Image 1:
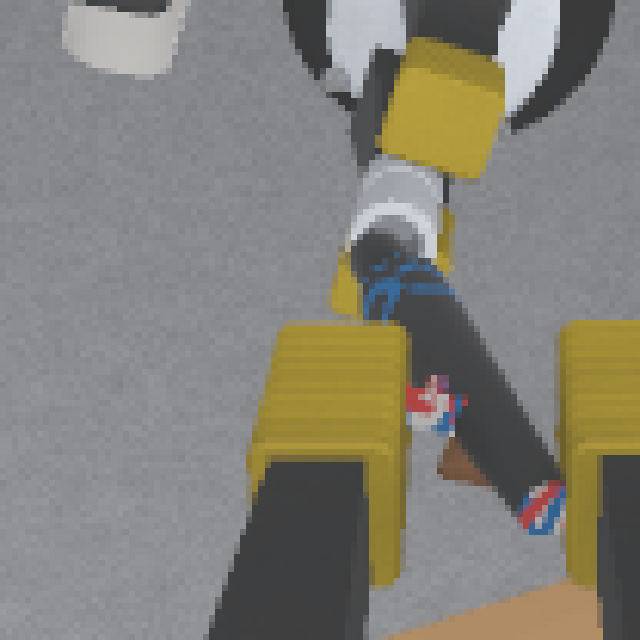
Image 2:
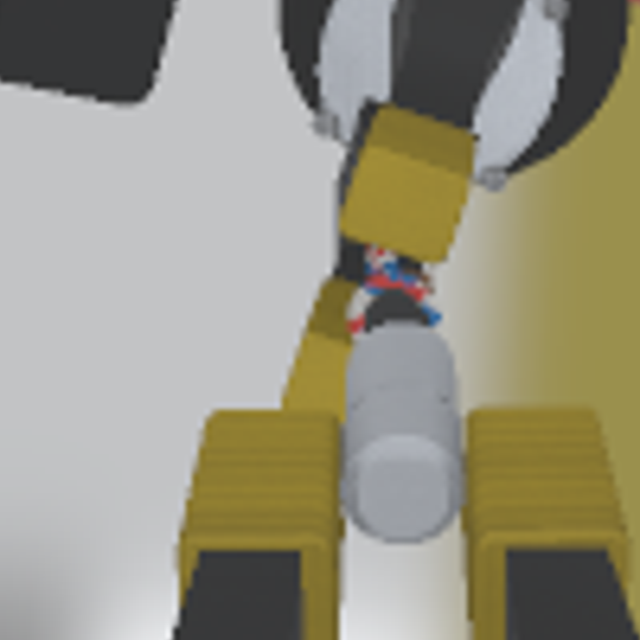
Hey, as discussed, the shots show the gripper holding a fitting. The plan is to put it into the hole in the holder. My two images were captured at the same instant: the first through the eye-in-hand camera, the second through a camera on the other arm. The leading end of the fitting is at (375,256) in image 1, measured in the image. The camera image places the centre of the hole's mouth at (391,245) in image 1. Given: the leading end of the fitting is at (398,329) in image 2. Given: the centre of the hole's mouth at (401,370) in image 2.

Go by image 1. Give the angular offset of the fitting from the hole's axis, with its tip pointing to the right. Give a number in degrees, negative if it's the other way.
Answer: -18
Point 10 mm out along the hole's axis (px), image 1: (386,275)
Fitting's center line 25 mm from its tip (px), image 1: (442,354)
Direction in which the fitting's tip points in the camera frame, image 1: [-0.28, -0.32, 0.90]
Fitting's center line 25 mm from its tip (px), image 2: (390,308)
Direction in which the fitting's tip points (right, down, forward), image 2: [0.03, 0.05, -1.00]
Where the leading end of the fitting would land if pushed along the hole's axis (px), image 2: (398,354)
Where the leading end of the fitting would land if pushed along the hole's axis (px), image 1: (379,239)
